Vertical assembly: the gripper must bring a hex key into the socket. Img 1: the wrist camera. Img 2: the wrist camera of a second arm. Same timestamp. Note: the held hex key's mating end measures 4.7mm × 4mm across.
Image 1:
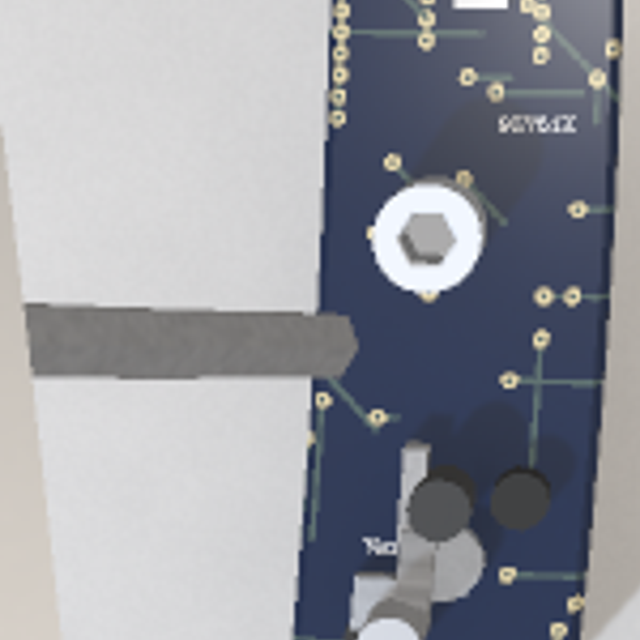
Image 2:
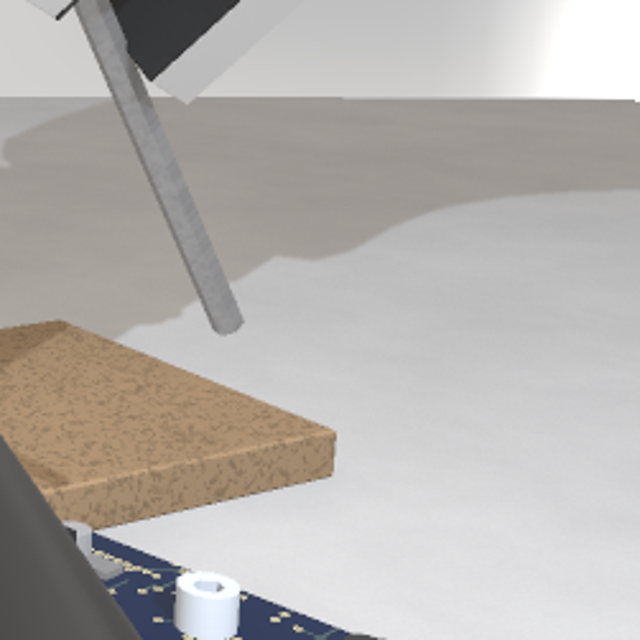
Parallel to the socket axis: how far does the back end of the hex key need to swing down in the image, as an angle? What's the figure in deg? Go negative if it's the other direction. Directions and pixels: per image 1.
9

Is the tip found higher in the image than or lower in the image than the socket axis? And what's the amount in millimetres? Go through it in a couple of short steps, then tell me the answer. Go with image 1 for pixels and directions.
Tip at [332, 344], socket at [426, 238]
Gap along the axis ≈ 40.9 mm
Pushed straight in, it lands at [402, 258]
Its miss has a component of 18.8 px down in the image
Scale that way ≈ 11.65 px/mm
Offset = 18.8 / 11.65 = 1.6 mm
Answer: lower, 1.6 mm

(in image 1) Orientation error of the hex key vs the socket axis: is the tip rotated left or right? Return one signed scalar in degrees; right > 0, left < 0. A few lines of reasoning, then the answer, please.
Tip at [332, 344]
20 mm back along its center line: [128, 342]
If it were straight, that would be at [280, 407]
The difference has a component of 162.8 px left
At about 17.04 px/mm, that's 162.8 / 17.04 = 9.6 mm
Its back end leans asin(9.6 / 20) = 29° that way, so its tip points right
Answer: 29

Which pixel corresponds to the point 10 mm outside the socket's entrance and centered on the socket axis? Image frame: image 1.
[414, 255]

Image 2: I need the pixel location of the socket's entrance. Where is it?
[208, 585]

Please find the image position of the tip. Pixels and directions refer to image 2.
[229, 327]

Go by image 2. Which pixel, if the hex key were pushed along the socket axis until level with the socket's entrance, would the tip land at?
[210, 592]

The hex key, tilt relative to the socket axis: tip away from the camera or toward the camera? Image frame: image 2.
away
